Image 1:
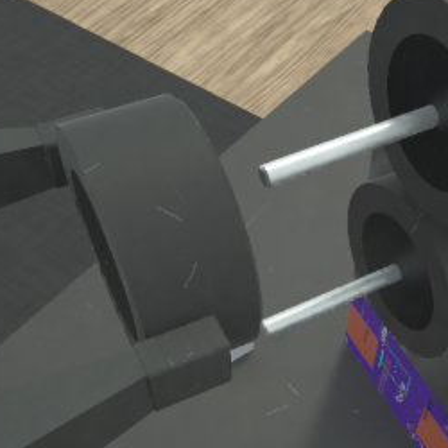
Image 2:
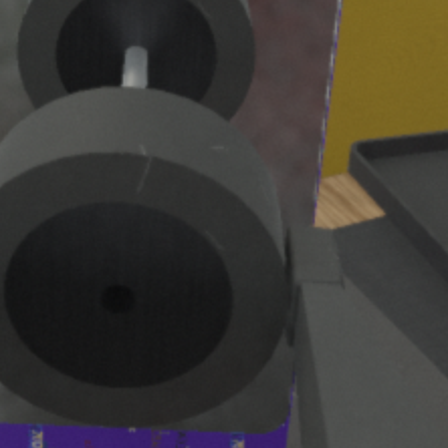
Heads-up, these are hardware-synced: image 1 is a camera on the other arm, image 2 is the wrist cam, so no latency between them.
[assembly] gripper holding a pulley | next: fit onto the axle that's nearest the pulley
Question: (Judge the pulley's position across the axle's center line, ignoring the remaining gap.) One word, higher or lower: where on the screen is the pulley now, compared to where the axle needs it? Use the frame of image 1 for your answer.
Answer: lower

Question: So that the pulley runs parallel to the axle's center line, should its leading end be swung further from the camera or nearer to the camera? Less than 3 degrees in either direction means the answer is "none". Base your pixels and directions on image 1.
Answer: none

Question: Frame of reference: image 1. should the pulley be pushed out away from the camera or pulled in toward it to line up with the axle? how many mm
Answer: pulled in toward the camera, 4.2 mm

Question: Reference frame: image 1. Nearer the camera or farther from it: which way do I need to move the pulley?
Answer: Nearer the camera.
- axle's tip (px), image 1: [262, 177]
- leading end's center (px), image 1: [209, 220]
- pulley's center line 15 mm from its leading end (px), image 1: [134, 246]
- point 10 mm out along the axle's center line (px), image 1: [214, 194]
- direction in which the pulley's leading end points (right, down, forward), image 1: [0.89, -0.35, 0.29]
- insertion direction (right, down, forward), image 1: [0.87, -0.37, 0.31]
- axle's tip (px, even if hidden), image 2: [129, 151]
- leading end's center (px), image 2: [128, 219]
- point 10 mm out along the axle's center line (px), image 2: [127, 182]
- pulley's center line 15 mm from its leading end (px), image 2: [121, 275]
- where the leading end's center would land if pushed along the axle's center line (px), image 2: [130, 181]
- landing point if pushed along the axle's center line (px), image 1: [263, 200]

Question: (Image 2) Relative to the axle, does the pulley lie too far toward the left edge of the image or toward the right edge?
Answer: It lies too far toward the right edge.

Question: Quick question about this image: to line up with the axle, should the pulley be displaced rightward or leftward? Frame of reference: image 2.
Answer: It should be displaced leftward.
